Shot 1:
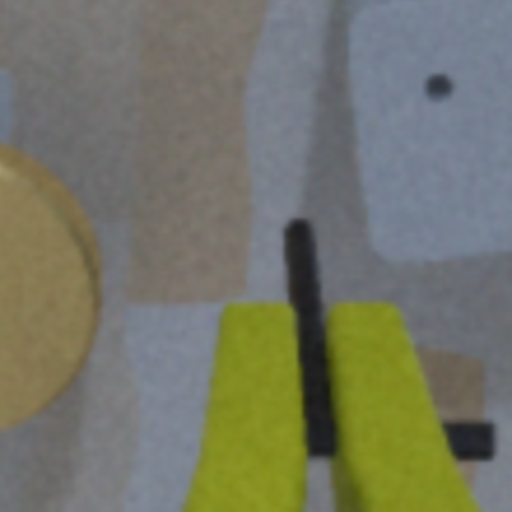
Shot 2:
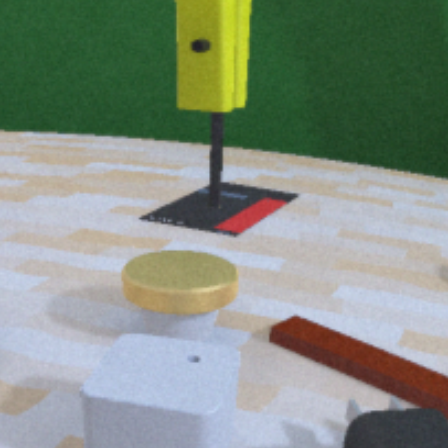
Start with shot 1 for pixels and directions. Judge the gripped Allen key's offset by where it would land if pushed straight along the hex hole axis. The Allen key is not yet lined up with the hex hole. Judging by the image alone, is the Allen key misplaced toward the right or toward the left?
Toward the left
